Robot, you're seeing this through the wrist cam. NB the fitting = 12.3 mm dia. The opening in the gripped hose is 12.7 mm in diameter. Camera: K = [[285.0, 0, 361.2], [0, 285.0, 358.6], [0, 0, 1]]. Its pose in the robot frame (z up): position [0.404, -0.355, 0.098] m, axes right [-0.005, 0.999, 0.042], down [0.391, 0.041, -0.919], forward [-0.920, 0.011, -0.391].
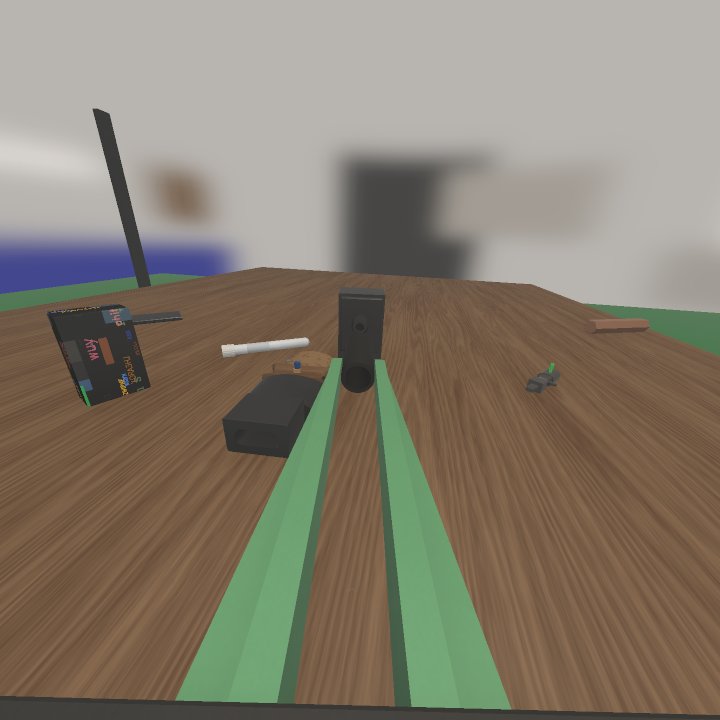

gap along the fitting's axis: 28.3 mm
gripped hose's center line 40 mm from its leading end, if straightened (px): (357, 372)
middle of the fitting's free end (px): (359, 327)
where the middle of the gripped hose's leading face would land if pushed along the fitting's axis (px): (359, 331)
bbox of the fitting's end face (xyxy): [353, 320, 366, 333]
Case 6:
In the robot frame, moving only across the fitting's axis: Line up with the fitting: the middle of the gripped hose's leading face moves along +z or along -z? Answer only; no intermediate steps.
+z
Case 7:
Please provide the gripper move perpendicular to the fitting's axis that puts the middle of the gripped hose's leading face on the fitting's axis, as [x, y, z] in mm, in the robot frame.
[0.0, 0.1, 3.1]
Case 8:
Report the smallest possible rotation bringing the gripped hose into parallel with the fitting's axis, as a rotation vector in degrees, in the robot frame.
[0, 0, 0]
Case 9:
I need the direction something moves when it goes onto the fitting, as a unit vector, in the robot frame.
[-1.00, 0.00, 0.00]
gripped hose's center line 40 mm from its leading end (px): (357, 372)
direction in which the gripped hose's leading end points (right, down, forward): [0.01, -0.39, 0.92]
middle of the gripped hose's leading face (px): (359, 345)
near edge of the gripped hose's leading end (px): (359, 332)
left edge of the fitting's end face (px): (353, 327)
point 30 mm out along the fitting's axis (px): (359, 341)
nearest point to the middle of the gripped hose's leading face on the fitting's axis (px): (359, 340)
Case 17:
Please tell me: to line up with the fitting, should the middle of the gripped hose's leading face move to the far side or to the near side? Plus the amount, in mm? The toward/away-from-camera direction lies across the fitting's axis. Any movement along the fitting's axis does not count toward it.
near side, 3.1 mm
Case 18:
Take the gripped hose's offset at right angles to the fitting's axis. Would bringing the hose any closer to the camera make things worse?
No
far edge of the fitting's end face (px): (359, 333)
